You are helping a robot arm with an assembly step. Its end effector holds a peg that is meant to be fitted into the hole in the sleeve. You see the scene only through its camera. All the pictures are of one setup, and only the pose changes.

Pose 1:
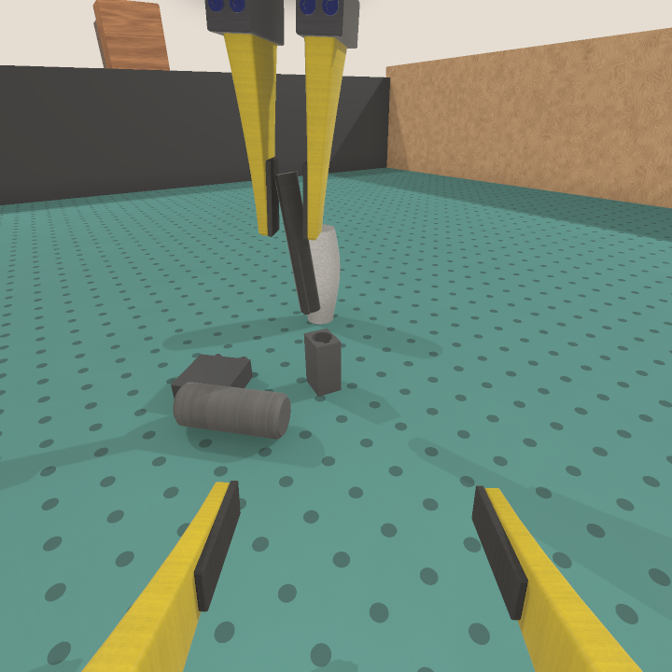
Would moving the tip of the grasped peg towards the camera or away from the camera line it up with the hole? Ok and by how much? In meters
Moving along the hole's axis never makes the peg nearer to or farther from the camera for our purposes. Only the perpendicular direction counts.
0.0101 m away

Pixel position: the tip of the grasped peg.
[310, 309]

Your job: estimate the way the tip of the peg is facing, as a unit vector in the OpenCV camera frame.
[0.15, 0.90, 0.40]

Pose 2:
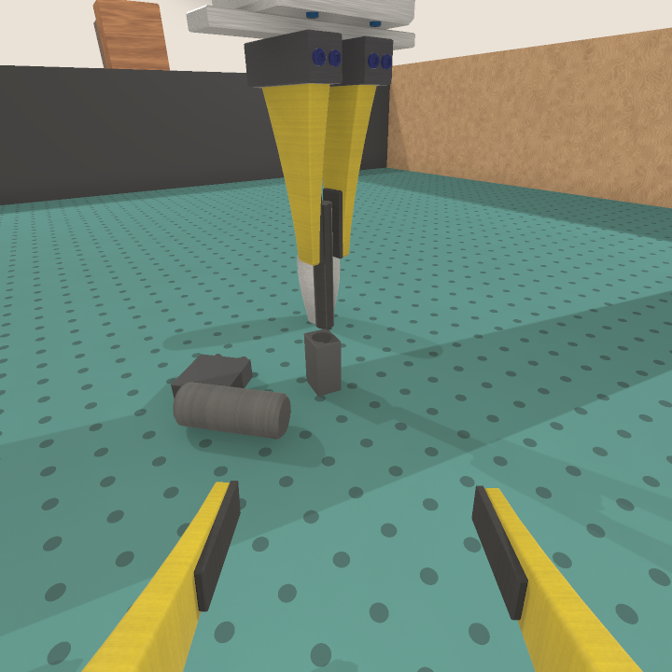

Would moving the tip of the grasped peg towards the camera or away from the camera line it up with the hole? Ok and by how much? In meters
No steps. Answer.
0.0032 m towards

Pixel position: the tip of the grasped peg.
[324, 324]

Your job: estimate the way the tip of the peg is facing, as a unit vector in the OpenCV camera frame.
[0.02, 0.88, 0.48]

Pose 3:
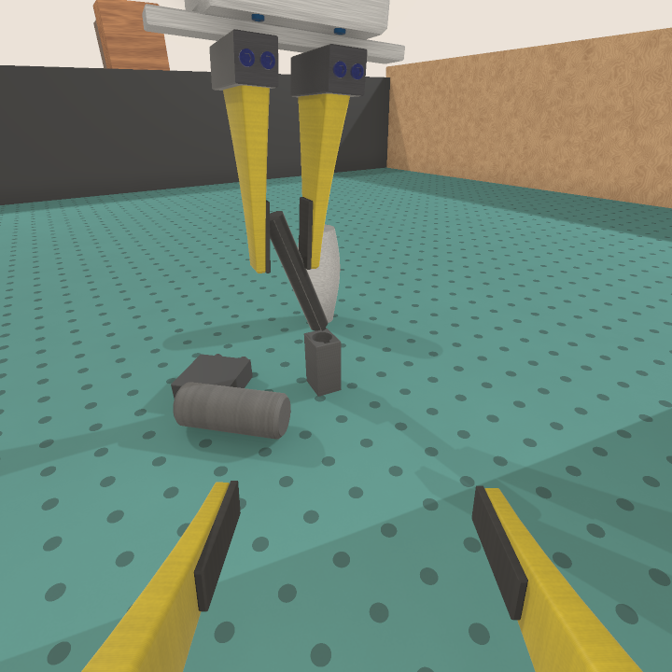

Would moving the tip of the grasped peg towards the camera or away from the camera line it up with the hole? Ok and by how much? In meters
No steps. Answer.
0.0038 m towards

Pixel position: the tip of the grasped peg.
[319, 324]

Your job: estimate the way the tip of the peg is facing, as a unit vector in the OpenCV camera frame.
[0.31, 0.75, 0.58]

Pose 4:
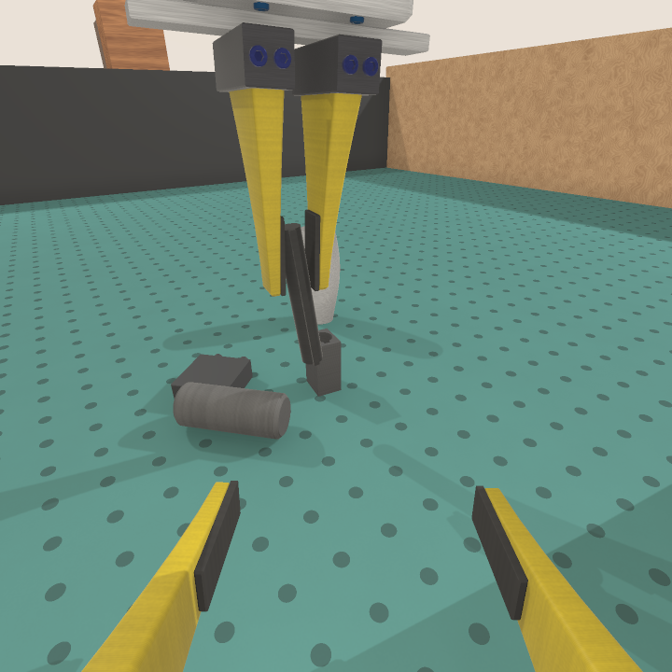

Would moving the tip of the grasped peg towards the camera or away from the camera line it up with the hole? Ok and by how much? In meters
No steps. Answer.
0.0294 m away

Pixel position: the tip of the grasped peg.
[312, 358]

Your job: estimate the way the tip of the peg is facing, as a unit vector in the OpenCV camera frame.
[0.13, 0.86, 0.49]

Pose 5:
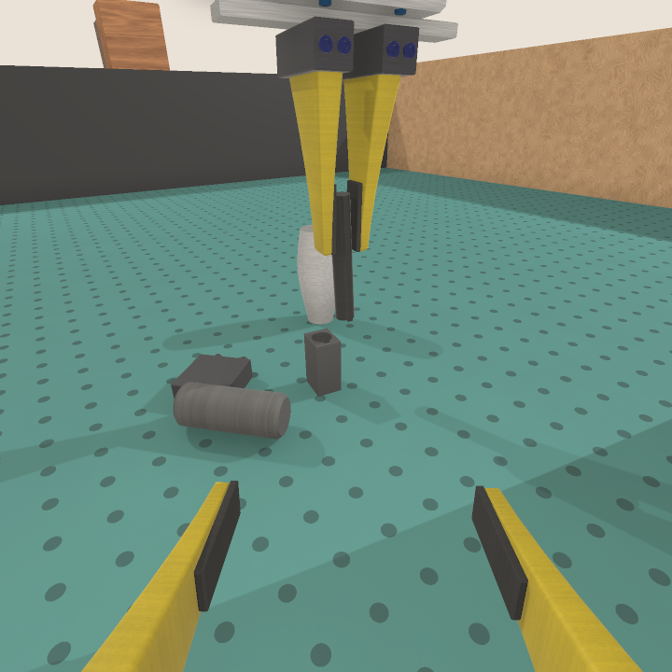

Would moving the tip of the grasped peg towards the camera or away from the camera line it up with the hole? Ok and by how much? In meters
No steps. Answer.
0.0060 m towards

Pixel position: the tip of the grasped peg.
[344, 316]

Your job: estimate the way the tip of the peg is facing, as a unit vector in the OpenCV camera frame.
[0.05, 0.87, 0.49]

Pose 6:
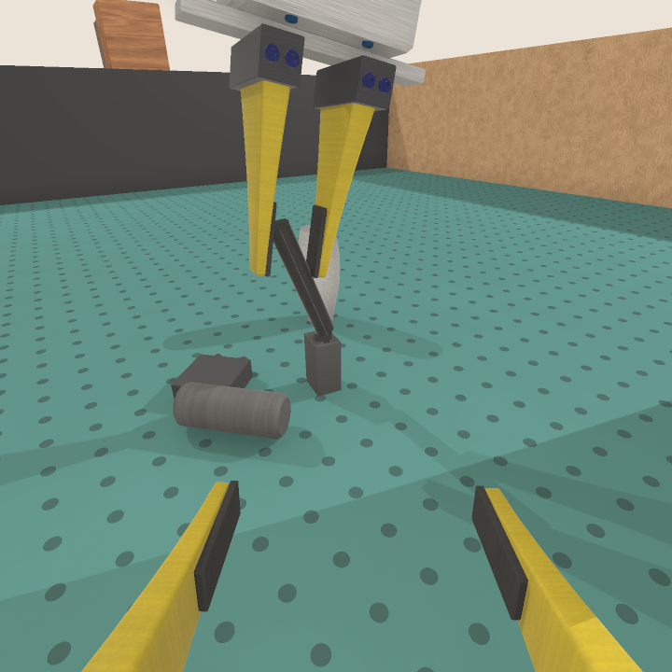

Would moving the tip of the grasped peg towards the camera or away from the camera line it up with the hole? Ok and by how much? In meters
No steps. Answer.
0.0006 m towards

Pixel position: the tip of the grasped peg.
[324, 329]

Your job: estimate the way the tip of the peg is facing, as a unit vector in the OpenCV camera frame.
[0.31, 0.71, 0.64]

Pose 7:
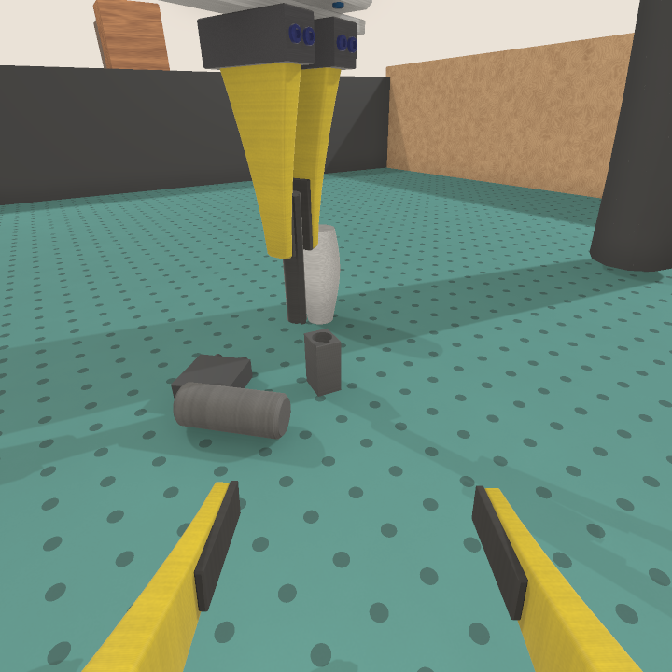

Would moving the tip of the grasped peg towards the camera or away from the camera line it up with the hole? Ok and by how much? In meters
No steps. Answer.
0.0007 m away

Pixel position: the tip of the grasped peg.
[297, 318]

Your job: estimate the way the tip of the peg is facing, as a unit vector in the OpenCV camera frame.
[0.01, 0.85, 0.53]
